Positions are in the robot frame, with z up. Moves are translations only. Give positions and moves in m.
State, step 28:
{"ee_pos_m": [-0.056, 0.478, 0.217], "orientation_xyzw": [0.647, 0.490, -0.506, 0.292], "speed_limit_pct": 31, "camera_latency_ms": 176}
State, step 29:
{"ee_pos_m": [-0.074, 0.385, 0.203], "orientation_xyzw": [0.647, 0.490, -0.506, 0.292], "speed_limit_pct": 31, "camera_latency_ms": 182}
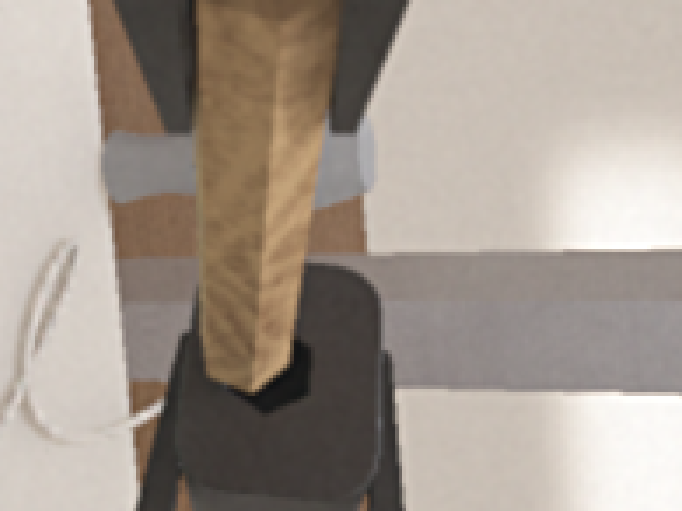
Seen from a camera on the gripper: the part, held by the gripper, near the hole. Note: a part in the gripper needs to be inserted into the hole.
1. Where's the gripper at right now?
[-0.074, 0.385, 0.203]

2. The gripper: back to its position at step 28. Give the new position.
[-0.056, 0.478, 0.217]
